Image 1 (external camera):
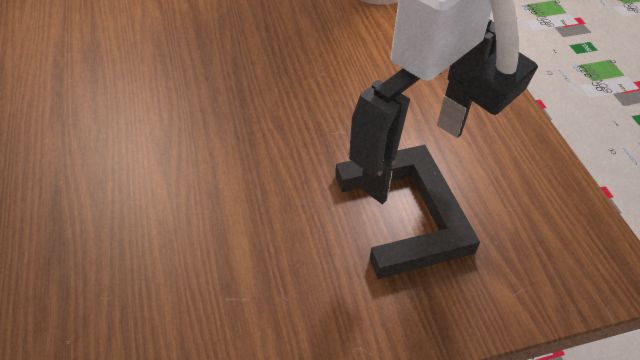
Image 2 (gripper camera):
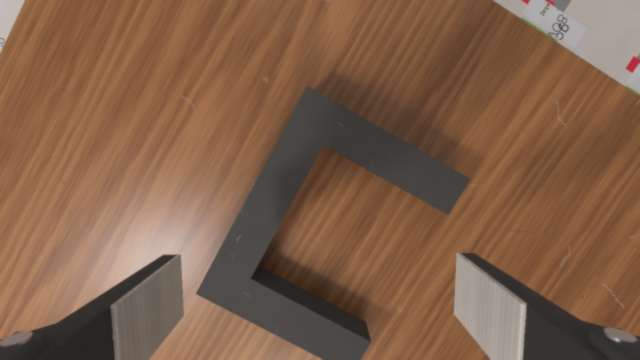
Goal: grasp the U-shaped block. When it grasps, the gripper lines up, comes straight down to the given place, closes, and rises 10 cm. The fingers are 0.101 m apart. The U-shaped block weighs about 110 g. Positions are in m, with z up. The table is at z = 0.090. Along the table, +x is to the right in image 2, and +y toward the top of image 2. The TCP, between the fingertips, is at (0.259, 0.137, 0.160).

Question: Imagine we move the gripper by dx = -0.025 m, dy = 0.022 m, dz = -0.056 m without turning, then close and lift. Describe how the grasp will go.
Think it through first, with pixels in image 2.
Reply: Open fingertips: (180, 199) and (366, 199)
Their height above the table: 0.014 m
Way in: clear.
The fingers overlap it by 0.006 m from their tips.
Width at the pads: 0.036 m
Once gripped, the pads press on it head-on.
Weight: about 110 g
Center of mass: (312, 222), 0.027 m horizontally from the middle of where it's gripped
The pads can hold that.
Answer: It's held firmly, and lifts cleanly.
